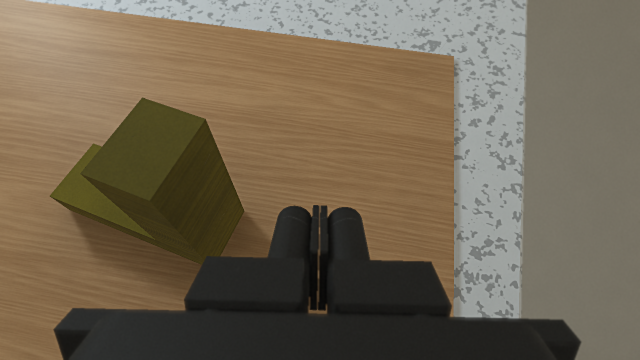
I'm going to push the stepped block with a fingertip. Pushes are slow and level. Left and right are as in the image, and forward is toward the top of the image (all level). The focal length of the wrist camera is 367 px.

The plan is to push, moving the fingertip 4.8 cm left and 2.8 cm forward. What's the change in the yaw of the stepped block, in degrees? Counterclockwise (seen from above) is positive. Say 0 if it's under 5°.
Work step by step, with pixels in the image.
The push goes from (319, 230) to (179, 154).
In the image, it goes mostly left.
The center of mass is at (163, 196). Projected to the push's height, it's at (132, 160).
The push's line passes above the center of mass.
Pushing left, above the center of mass, turns it counterclockwise.
Answer: 11
